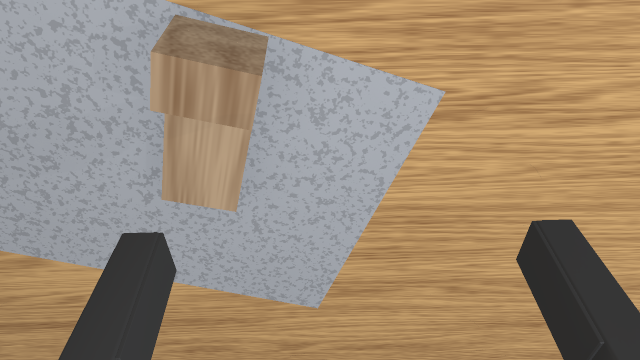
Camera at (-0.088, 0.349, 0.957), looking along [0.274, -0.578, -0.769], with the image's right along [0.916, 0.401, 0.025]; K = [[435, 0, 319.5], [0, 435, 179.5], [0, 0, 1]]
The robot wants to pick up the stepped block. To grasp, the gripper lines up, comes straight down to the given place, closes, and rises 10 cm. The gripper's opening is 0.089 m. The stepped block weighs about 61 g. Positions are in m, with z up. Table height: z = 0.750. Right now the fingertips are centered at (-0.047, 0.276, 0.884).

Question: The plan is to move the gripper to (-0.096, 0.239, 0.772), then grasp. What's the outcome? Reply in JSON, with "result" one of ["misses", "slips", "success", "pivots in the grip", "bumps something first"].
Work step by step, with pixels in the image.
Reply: Open fingertips: (105, 92) and (295, 87)
Their height above the table: 0.022 m
Way in: clear.
The fingers overlap it by 0.020 m from their tips.
Width at the pads: 0.045 m
Once gripped, the pads press on it about 5° from head-on.
Weight: about 61 g
Center of mass: (209, 112), 0.017 m horizontally from the middle of where it's gripped
The pads can hold that.
Answer: {"result": "success"}
